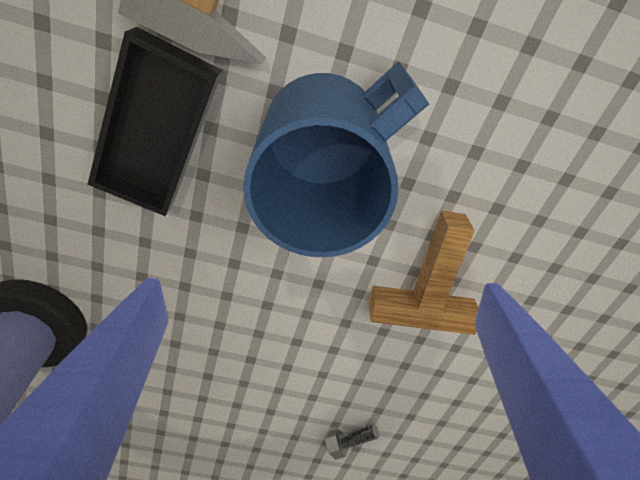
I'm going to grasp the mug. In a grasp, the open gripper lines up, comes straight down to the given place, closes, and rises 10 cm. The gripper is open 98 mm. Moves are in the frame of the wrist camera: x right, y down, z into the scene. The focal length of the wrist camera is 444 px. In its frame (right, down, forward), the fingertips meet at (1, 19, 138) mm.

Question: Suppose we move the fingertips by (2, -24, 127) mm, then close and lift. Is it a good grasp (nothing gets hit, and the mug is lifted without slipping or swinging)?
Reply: No.

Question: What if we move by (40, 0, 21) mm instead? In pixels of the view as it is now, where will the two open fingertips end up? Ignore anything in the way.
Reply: (295, 291) and (568, 295)

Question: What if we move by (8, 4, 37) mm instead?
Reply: (217, 296) and (465, 299)
